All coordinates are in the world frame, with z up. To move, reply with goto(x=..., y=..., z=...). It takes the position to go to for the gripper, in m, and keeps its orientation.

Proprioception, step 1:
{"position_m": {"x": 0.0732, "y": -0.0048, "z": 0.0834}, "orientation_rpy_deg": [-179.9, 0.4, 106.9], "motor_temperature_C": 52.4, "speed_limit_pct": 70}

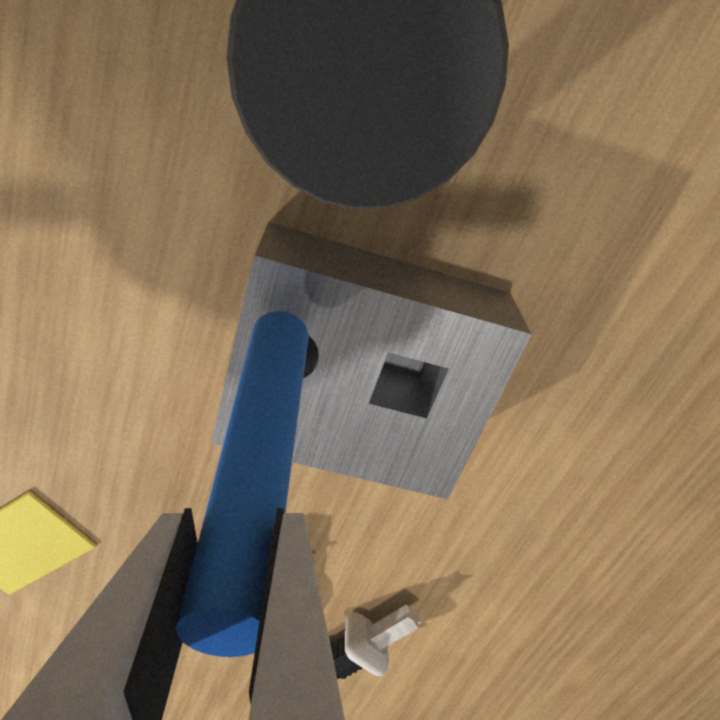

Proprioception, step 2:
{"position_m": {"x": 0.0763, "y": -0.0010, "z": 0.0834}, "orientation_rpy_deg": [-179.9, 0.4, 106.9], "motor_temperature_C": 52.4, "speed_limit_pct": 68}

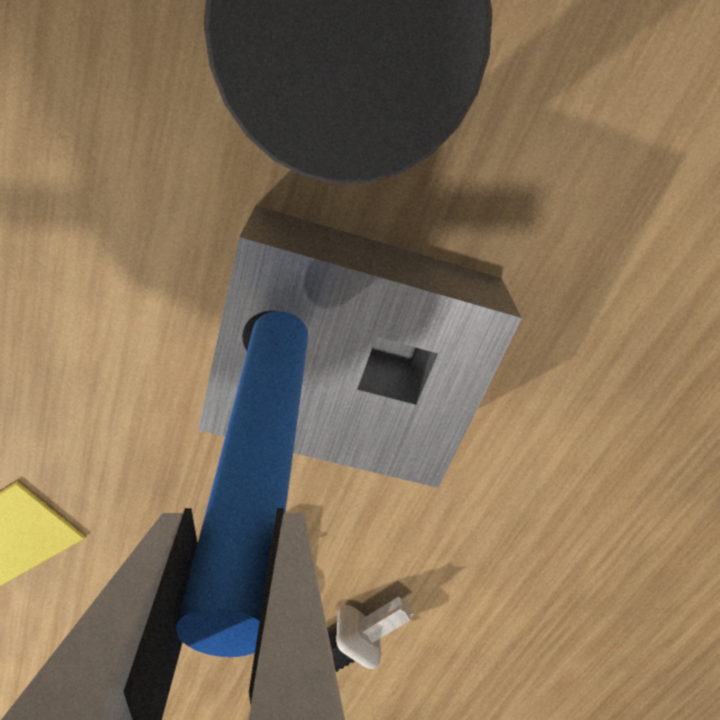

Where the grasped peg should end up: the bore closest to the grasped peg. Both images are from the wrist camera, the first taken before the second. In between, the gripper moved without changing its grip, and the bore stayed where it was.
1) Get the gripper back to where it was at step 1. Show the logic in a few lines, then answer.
Now at {"x": 0.0763, "y": -0.0010, "z": 0.0834}
Move by {"x": -0.0031, "y": -0.0038, "z": 0.0000}
x: 0.0763 - 0.0031 = 0.0732
y: -0.0010 - 0.0038 = -0.0048
z: 0.0834 + 0.0000 = 0.0834
Answer: goto(x=0.0732, y=-0.0048, z=0.0834)
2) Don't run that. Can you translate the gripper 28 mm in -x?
goto(x=0.0483, y=-0.0010, z=0.0834)
